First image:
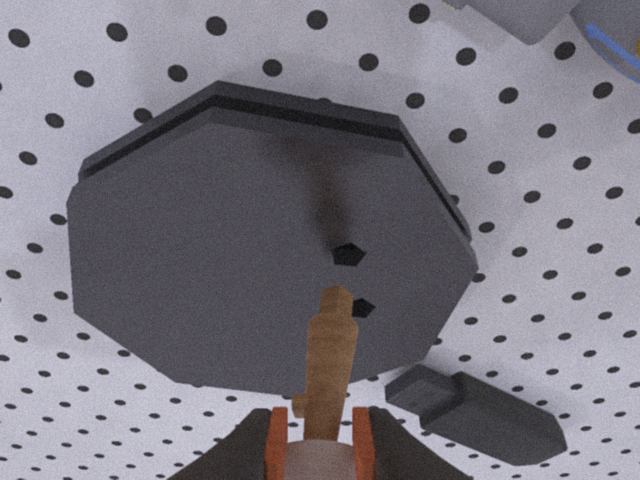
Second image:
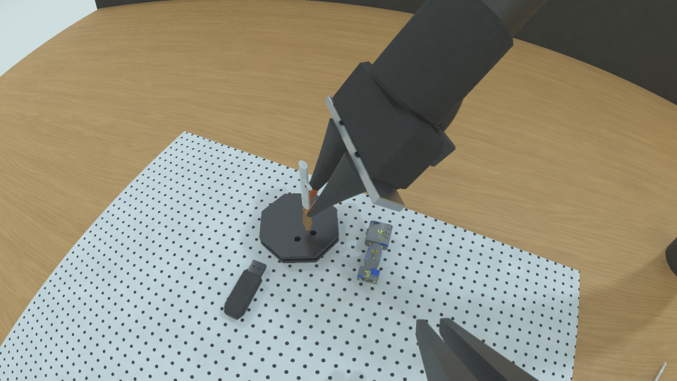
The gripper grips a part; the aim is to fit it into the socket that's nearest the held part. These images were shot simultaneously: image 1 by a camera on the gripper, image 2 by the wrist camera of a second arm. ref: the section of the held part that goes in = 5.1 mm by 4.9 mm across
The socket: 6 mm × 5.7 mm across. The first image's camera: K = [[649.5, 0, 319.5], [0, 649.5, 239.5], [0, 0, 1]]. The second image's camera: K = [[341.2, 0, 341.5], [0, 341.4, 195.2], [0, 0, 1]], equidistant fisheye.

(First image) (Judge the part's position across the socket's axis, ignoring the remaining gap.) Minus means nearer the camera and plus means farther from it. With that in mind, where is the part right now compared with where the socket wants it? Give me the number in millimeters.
+3.6 mm
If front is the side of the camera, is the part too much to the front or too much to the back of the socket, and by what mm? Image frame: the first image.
Too much to the back, 3.6 mm.
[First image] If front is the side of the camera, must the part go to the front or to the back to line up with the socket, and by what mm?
To the front, 3.6 mm.
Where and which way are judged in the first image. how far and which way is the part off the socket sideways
2.0 mm left
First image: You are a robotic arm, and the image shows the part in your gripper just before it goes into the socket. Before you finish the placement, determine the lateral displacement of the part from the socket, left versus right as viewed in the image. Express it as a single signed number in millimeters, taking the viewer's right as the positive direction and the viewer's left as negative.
-2.0 mm
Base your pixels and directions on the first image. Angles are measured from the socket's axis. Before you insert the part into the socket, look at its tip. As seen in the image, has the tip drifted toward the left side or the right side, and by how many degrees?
The right side, 6.0 degrees
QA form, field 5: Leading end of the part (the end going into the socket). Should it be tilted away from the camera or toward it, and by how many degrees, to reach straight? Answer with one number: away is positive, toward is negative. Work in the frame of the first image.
-1.5°
